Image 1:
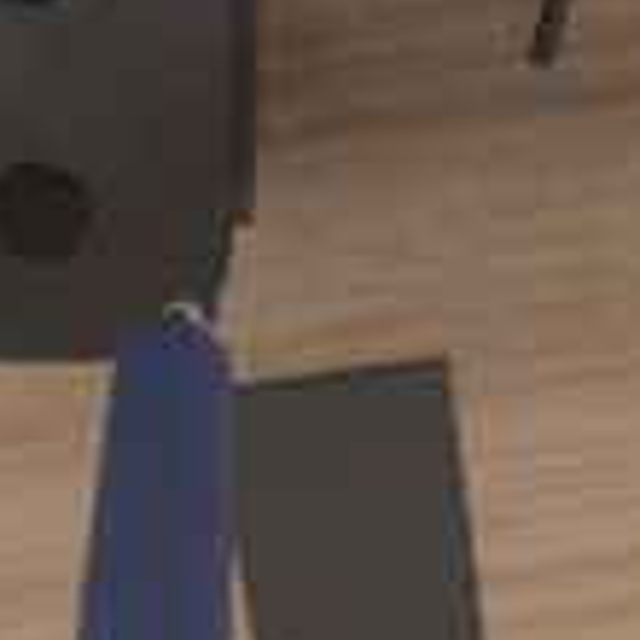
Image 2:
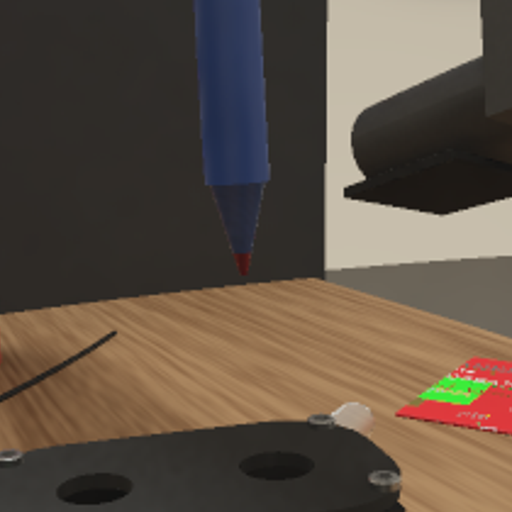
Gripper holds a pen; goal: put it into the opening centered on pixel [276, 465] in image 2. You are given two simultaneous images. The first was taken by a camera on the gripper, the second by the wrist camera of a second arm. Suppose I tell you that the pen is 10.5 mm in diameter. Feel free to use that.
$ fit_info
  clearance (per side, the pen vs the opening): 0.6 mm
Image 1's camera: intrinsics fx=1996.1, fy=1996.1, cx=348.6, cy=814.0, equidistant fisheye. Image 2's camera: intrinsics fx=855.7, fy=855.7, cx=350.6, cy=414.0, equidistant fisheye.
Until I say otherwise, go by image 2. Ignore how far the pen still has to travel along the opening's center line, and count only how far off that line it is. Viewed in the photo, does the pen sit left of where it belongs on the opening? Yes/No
Yes

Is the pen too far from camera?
Yes

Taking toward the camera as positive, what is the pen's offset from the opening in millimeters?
-15.5 mm

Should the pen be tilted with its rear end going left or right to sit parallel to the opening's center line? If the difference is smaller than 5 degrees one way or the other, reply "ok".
ok

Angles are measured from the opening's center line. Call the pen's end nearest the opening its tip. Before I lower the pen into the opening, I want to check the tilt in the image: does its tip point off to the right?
Yes

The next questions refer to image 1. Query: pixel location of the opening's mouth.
(38, 210)

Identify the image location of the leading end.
(177, 311)

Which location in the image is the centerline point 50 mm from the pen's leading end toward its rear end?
(158, 567)

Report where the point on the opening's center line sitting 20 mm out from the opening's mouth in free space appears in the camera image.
(15, 286)

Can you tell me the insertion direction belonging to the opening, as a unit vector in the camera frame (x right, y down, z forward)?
[-0.02, -0.63, 0.78]

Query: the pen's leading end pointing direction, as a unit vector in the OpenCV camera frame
[-0.05, -0.59, 0.81]

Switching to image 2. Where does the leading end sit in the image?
(243, 275)

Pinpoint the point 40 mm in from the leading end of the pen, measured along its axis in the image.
(228, 32)

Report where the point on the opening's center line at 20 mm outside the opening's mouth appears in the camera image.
(274, 340)

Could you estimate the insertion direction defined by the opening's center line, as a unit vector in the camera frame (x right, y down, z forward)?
[-0.01, 0.95, 0.32]

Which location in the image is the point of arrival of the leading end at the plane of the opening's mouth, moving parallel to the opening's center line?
(247, 432)

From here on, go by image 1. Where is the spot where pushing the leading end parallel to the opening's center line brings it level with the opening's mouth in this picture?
(191, 204)
